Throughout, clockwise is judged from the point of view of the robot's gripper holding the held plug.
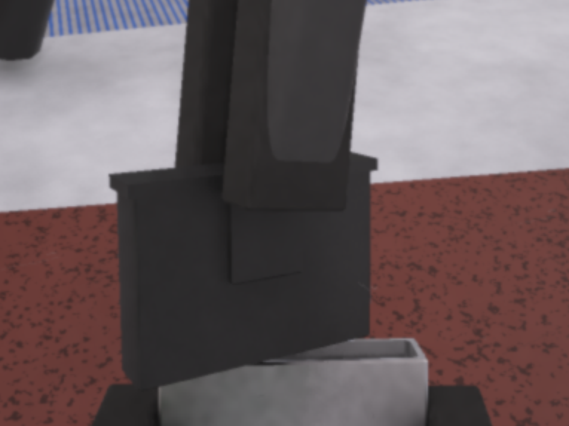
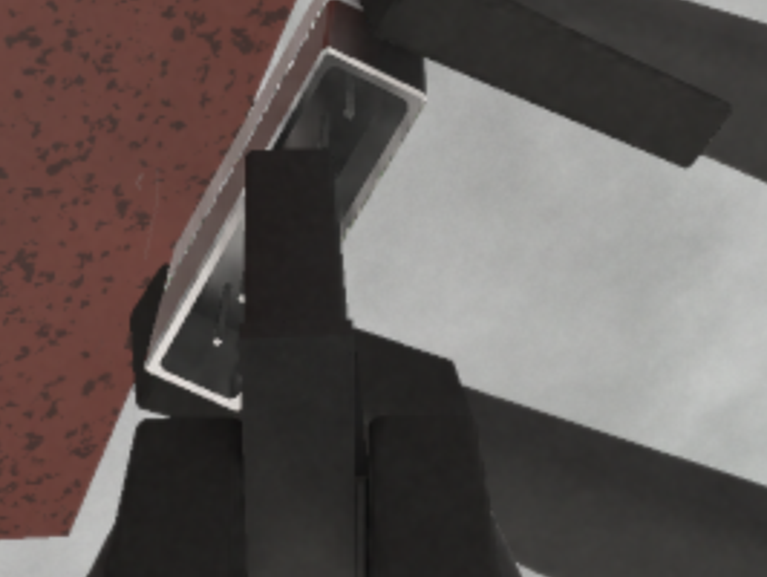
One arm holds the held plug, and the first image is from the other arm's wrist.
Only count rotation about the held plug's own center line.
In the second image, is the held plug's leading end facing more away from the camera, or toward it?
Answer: Away
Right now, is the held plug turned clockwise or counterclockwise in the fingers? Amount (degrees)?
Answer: 0°
